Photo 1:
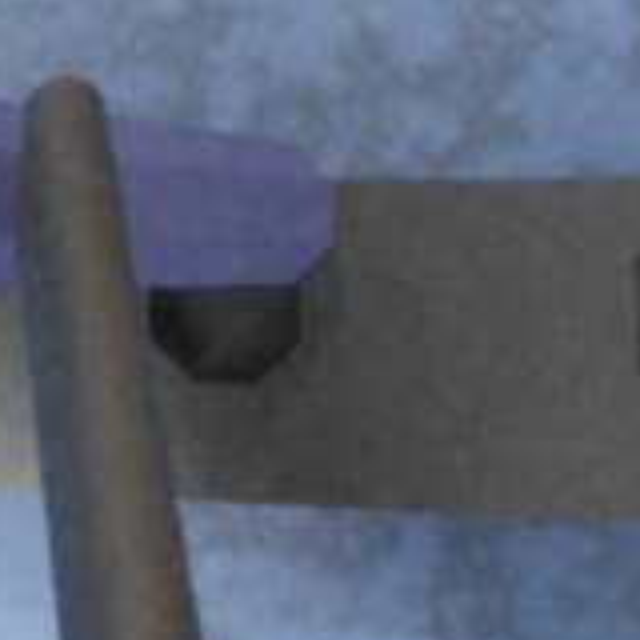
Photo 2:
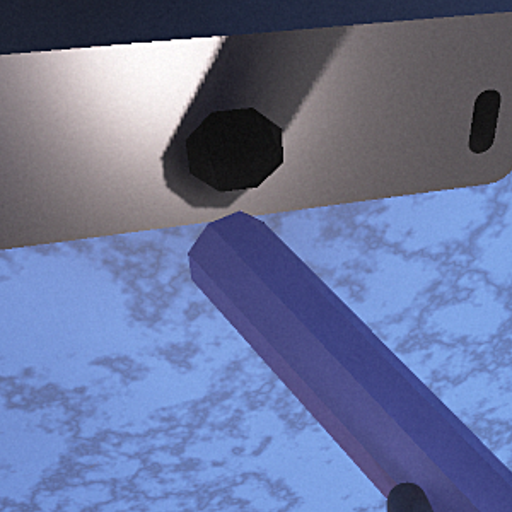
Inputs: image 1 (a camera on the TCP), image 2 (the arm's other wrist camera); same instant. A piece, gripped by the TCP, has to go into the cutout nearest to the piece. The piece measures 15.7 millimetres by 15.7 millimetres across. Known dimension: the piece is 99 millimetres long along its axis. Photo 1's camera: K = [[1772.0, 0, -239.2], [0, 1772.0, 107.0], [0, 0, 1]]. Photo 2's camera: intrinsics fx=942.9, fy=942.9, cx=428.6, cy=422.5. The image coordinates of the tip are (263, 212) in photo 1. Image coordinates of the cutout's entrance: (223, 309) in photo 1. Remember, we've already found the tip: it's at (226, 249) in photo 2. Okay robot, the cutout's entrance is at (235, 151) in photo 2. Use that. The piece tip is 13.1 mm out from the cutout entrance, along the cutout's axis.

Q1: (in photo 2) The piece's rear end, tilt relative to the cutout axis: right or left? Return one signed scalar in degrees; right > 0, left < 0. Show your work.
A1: Tip at (226, 249)
50 mm back along its center line: (392, 426)
If it were straight, that would be at (287, 464)
The difference has a component of 112.4 px right
At about 6.4 px/mm, that's 112.4 / 6.4 = 17.6 mm
Its rear end leans asin(17.6 / 50) = 21° that way, so its tip points left
Answer: 21

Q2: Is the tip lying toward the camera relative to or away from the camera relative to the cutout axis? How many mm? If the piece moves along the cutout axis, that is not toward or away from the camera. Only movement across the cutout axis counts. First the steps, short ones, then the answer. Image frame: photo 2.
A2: Tip at (226, 249), cutout at (235, 151)
Gap along the axis ≈ 13.1 mm
Pushed straight in, it lands at (213, 204)
Its miss has a component of 45.5 px away from the camera
Scale that way ≈ 4.4 px/mm
Offset = 45.5 / 4.4 = 10.3 mm
Answer: away, 10.3 mm
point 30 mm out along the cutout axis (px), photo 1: (210, 318)
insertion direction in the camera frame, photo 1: [0.29, 0.08, 0.95]
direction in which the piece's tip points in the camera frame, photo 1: [0.62, 0.07, 0.79]
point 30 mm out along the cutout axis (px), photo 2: (271, 260)
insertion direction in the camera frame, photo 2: [-0.31, -0.76, 0.57]
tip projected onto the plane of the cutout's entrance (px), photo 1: (266, 214)
